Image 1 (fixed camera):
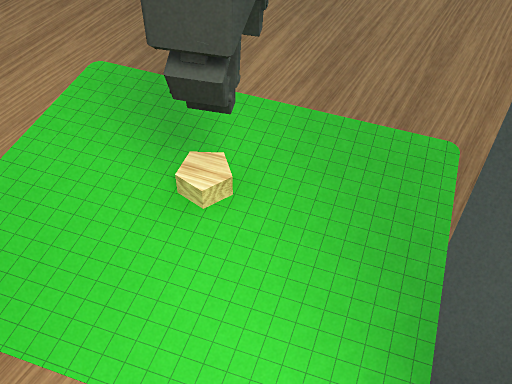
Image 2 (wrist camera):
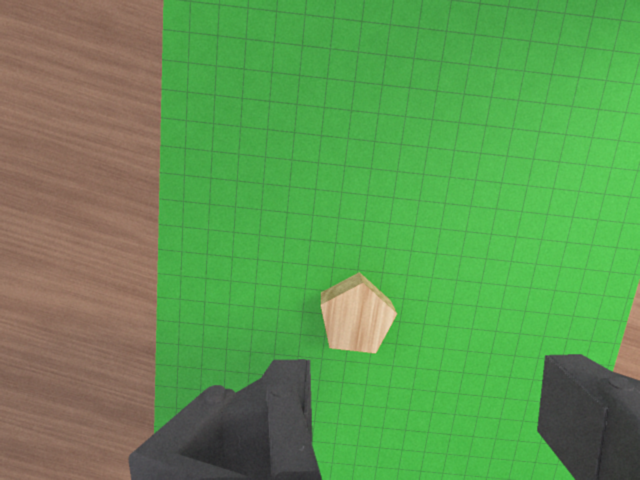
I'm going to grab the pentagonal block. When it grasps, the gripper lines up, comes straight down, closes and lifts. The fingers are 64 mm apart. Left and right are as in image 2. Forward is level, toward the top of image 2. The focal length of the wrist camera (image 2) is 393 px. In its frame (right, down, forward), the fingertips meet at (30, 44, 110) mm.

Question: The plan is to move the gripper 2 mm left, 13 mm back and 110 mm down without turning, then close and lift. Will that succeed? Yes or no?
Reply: Yes
